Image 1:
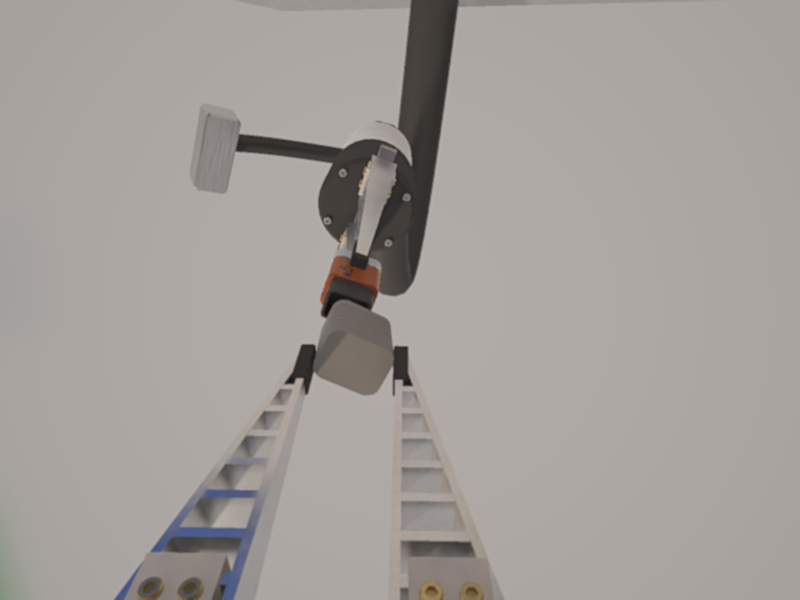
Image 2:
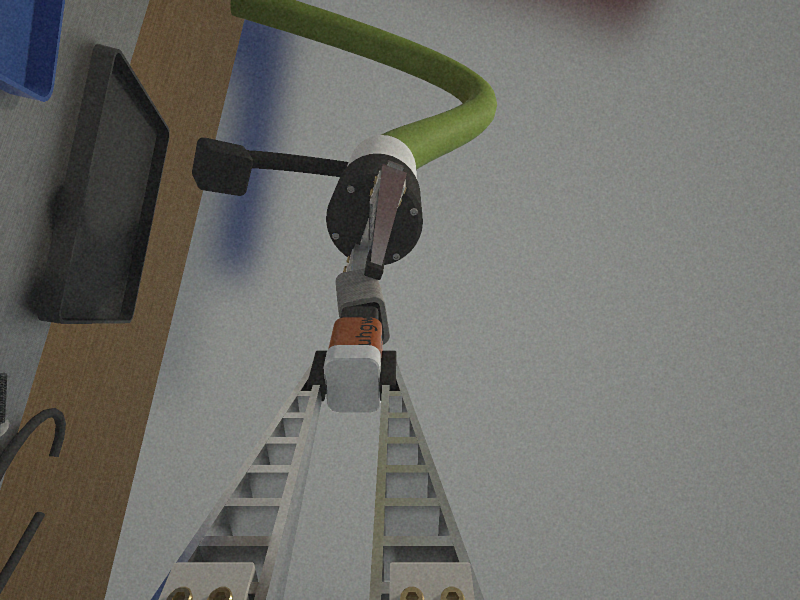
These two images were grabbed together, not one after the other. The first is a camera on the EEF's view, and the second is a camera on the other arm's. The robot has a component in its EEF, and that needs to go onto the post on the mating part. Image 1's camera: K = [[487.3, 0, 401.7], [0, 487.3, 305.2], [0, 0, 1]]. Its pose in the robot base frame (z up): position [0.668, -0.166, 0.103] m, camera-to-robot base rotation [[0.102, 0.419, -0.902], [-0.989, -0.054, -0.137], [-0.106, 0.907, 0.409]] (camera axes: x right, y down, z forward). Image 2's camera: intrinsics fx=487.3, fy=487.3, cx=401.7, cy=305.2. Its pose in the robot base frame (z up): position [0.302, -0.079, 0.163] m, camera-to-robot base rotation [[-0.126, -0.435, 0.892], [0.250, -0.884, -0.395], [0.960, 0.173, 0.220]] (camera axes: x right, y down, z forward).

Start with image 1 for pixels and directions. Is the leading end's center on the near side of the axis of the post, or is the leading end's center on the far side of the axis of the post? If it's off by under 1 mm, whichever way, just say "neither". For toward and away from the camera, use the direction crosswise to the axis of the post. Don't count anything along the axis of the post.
Far side
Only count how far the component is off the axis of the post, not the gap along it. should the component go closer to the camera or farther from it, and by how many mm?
closer to the camera, 1.6 mm
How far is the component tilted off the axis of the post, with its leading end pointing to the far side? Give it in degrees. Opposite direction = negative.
9
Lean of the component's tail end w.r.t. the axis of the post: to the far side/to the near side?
Near side
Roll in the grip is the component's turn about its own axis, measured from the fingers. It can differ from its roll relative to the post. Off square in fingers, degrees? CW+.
+27°
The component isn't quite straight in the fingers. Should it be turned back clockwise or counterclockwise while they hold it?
It should be turned back counterclockwise, 27 degrees.
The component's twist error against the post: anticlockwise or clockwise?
The twist error is clockwise.
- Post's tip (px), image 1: x=346, y=309
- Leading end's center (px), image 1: x=356, y=329
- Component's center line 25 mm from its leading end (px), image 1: x=354, y=358
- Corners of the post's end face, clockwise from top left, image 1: x=328, y=288, x=374, y=303, x=362, y=330, x=318, y=316
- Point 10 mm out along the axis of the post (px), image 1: x=343, y=322
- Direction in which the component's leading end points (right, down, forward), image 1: [-0.06, -0.37, 0.93]
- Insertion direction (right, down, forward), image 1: [0.01, -0.50, 0.86]
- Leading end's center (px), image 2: x=364, y=324
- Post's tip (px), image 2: x=360, y=327
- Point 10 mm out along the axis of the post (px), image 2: x=362, y=315
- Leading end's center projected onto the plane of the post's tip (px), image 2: x=362, y=339
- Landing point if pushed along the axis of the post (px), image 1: x=358, y=315
